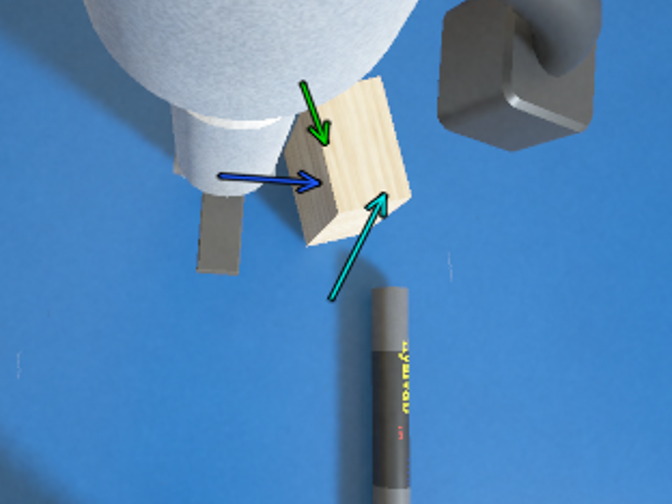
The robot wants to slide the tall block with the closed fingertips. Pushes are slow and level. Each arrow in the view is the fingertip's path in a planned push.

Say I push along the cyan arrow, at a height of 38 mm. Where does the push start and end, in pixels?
From [331, 298] to [383, 196]

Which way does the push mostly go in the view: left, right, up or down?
up

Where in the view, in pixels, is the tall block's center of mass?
[339, 171]

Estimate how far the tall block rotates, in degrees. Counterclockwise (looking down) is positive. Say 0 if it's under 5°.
25
